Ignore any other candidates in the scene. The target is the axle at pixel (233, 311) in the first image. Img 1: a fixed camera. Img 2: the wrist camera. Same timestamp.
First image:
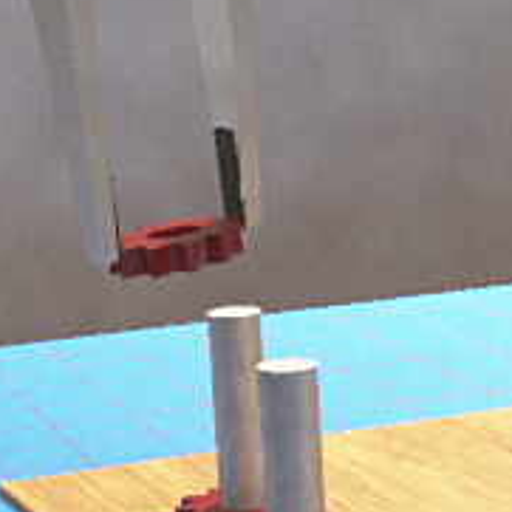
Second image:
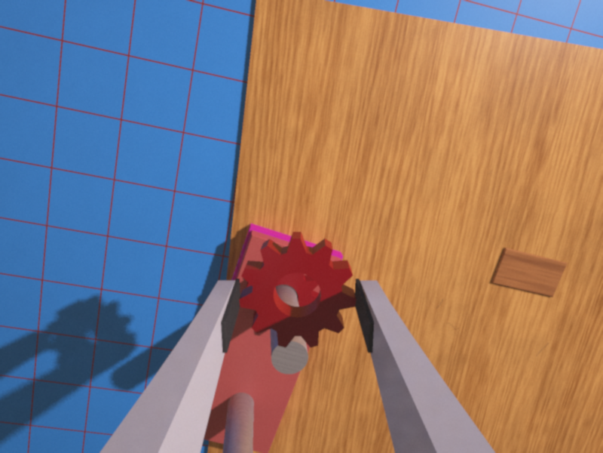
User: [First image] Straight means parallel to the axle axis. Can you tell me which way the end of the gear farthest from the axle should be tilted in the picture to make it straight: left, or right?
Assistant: Right
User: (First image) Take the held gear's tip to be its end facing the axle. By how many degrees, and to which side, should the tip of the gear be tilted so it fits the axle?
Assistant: 6° to the left
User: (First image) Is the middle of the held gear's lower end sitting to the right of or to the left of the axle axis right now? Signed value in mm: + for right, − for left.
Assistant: -12.5
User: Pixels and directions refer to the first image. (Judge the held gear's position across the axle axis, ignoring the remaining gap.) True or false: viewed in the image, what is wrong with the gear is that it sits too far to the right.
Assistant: False
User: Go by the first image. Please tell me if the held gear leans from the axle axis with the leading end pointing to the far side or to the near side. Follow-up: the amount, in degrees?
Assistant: Far side, 2°
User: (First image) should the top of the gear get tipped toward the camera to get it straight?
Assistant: no
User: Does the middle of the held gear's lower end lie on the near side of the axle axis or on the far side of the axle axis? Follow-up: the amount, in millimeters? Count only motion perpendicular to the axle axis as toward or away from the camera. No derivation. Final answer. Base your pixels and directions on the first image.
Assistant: Far side, 27.2 mm
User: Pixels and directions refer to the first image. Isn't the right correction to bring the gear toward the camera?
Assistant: Yes
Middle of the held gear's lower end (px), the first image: (178, 260)
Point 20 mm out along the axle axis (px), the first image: (228, 229)
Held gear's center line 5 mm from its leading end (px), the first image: (174, 241)
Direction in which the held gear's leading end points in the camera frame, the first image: [0.21, 0.96, 0.20]
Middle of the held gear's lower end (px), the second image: (297, 285)
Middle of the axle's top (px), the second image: (289, 357)
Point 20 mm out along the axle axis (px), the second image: (294, 395)
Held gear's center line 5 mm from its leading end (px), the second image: (297, 292)
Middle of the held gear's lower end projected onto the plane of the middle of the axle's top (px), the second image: (295, 275)
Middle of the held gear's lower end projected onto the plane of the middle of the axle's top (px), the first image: (180, 294)
